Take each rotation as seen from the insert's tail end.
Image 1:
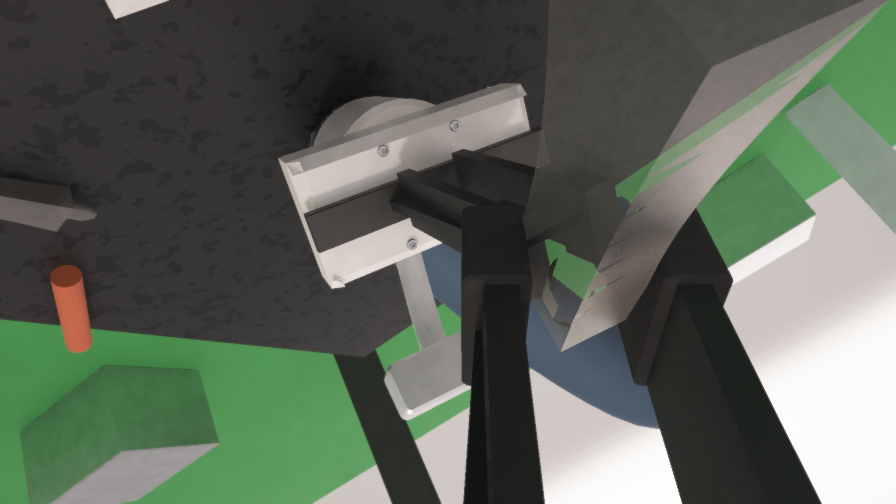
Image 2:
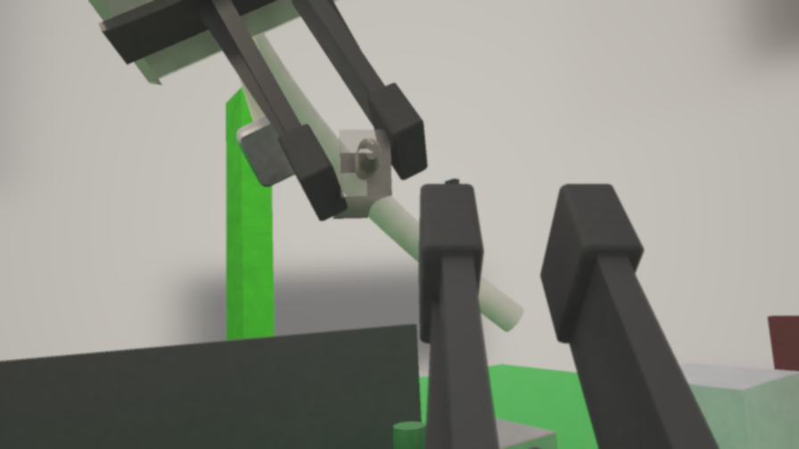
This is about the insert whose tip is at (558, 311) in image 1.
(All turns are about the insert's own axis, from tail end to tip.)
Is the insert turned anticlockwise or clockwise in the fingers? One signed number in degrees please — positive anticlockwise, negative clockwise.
26

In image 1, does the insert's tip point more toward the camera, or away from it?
Away
